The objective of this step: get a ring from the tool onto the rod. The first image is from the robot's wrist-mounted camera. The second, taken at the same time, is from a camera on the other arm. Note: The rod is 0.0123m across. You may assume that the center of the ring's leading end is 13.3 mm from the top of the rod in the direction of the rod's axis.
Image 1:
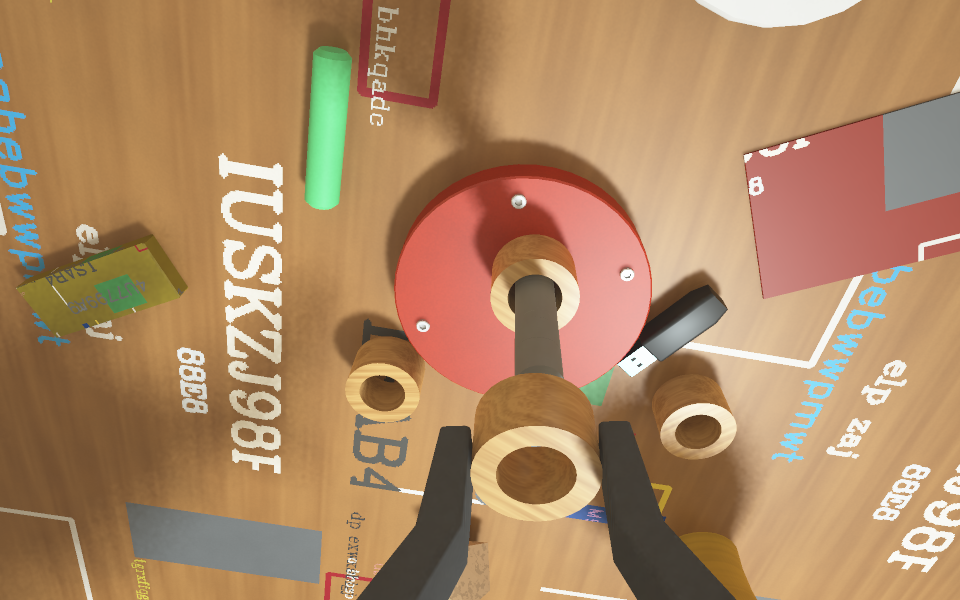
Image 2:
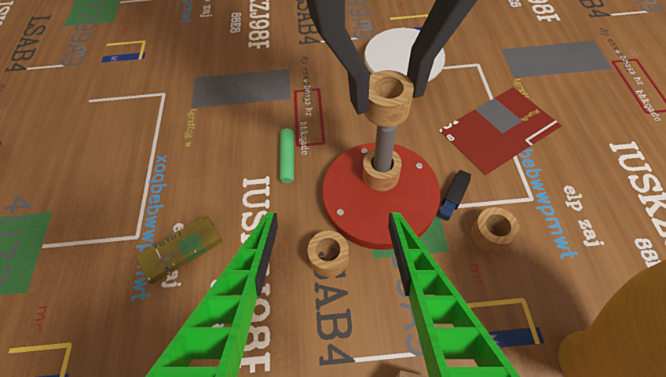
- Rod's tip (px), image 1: (539, 385)
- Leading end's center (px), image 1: (534, 419)
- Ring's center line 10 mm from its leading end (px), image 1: (535, 450)
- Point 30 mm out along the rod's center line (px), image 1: (544, 475)
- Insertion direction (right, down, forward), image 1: [0.05, -0.51, 0.86]
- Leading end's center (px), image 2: (386, 109)
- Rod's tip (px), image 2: (387, 123)
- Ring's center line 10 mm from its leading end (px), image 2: (387, 97)
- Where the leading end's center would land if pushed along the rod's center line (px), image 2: (384, 123)
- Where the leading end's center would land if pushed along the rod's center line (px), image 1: (532, 383)
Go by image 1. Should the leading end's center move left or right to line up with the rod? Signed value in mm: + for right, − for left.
+1.7
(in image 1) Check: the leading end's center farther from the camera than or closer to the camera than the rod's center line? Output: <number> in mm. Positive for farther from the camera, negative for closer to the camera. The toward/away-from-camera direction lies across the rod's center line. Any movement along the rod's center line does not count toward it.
-0.6
